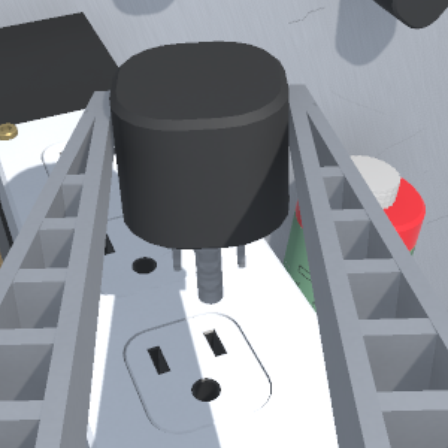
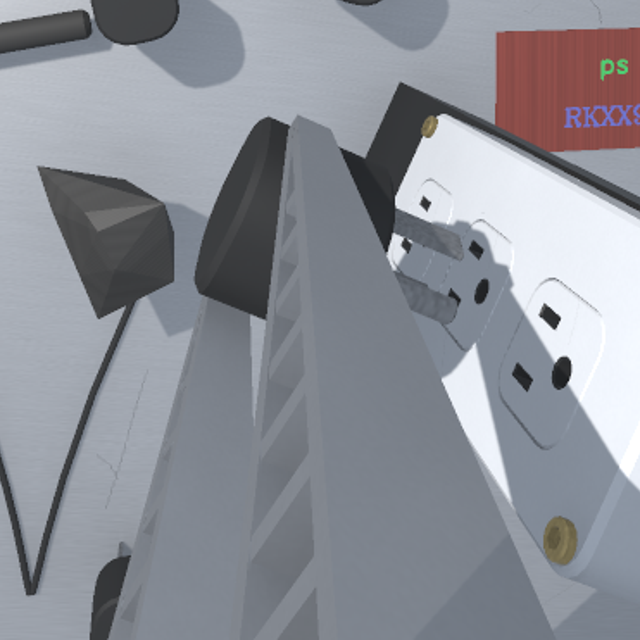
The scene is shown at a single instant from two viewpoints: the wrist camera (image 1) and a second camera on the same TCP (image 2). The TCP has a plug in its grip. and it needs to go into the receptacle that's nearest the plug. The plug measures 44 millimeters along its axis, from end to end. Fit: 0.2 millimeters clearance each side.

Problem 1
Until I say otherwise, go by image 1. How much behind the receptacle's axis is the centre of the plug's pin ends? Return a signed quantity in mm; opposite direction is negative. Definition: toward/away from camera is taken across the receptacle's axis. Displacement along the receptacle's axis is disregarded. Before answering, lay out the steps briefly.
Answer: Image 1: leading end at (210, 277), receptacle at (195, 368)
Image 2: leading end at (448, 291), receptacle at (547, 358)
Let g be the gap along the axis, d the offset away from image 1's camera, and s the offset to the right in image 1
s ≈ 3.6 mm
In image 1 it looks 17.0 mm out along the axis: 0.66 g + 0.75 d - 0.01 s = 17.0
In image 2 it looks -4.4 mm across the axis (down is positive): -0.55 d - 0.83 s = -4.4
Solving: g = 22.9 mm, d = 2.6 mm
Answer: 2.6
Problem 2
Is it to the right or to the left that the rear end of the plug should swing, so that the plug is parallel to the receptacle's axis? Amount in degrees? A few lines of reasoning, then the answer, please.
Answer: Leading end at (210, 277)
30 mm back along its center line: (202, 147)
If it were straight, that would be at (206, 151)
The difference has a component of 3.6 px to the left
At about 5.6 px/mm, that's 3.6 / 5.6 = 0.6 mm
Its rear end leans asin(0.6 / 30) = 1° that way, so its leading end points to the right
Answer: right, 1°
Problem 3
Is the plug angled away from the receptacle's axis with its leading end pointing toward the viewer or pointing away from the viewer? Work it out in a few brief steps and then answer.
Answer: If it were straight, the plug would be seen about 47° from end-on
It's seen about 50° from end-on
Its rear end leans 50 - 47 = 3° away from the viewer, so its leading end points toward the viewer
Answer: toward
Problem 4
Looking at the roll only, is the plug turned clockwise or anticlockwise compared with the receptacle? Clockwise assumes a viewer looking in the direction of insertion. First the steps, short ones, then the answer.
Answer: Across its leading end, its midline runs from (173, 278) to (246, 275)
Matched to the receptacle, that would run from (175, 287) to (243, 267)
So it's rolled about 20° clockwise
Answer: clockwise
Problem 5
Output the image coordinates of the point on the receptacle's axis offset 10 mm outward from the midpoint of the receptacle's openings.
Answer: (194, 334)
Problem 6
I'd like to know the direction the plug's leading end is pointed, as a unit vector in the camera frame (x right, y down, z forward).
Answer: [0.06, 0.87, 0.49]
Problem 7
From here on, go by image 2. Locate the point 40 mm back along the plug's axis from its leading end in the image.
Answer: (249, 208)
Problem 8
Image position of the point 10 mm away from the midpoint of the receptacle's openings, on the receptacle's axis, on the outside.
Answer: (501, 339)
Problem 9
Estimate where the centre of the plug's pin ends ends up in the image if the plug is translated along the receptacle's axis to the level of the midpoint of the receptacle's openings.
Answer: (554, 335)
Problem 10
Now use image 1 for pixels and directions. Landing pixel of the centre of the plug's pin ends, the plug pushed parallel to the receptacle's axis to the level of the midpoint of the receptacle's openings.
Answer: (212, 358)
